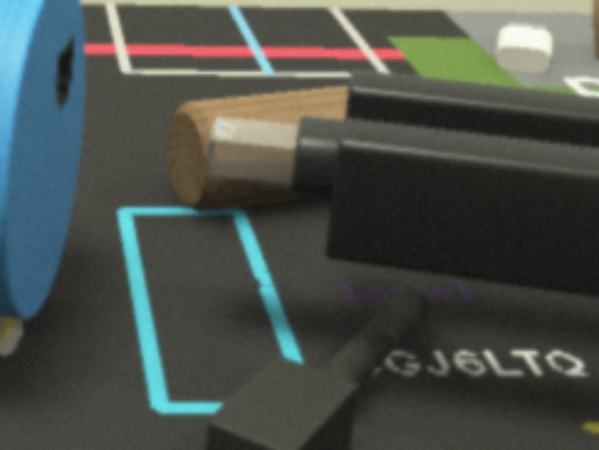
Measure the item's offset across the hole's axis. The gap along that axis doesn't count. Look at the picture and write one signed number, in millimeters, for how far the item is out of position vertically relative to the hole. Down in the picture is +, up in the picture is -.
+10.6 mm
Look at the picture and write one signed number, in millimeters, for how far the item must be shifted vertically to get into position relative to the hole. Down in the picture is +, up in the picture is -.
-10.6 mm
